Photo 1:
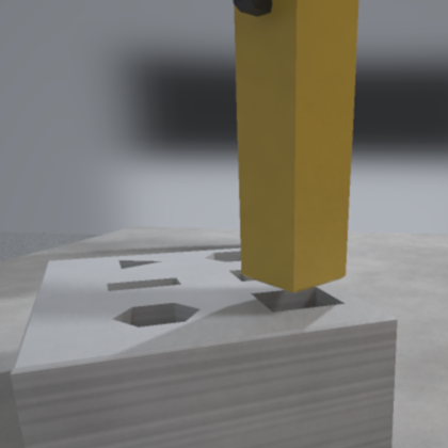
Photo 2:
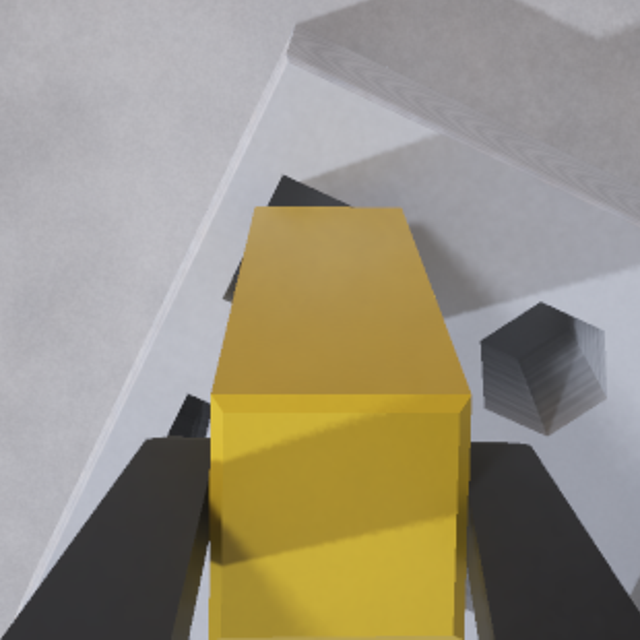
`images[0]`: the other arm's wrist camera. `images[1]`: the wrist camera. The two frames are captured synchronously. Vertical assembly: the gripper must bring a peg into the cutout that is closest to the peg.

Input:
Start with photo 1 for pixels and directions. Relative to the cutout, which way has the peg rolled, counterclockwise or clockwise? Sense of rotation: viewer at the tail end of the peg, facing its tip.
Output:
Counterclockwise

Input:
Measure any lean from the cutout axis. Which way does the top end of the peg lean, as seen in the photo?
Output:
Right

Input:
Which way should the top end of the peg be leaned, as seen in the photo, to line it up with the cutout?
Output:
Left

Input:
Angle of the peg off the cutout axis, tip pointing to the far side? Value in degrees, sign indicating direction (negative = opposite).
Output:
3

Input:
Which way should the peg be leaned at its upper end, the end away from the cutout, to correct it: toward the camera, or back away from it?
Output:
Back away from it

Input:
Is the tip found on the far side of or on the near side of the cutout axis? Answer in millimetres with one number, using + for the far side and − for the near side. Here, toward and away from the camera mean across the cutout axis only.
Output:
-1.8

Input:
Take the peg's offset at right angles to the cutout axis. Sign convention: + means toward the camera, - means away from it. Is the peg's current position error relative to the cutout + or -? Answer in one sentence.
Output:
The error is +.
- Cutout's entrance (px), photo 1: (296, 298)
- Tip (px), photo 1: (293, 278)
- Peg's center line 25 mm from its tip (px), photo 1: (294, 197)
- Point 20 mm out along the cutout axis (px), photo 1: (295, 236)
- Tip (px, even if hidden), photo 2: (327, 276)
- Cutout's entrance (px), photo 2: (316, 266)
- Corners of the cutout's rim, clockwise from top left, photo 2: (282, 174), (411, 233), (350, 356), (222, 298)
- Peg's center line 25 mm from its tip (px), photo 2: (329, 324)
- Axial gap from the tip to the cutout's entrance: 7.0 mm
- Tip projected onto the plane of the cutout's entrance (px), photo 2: (327, 262)
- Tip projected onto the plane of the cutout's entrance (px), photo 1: (294, 299)

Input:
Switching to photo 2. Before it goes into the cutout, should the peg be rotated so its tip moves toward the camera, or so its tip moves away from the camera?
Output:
It should be rotated so its tip moves toward the camera.

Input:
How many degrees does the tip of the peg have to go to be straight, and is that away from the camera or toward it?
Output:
4°, toward the camera
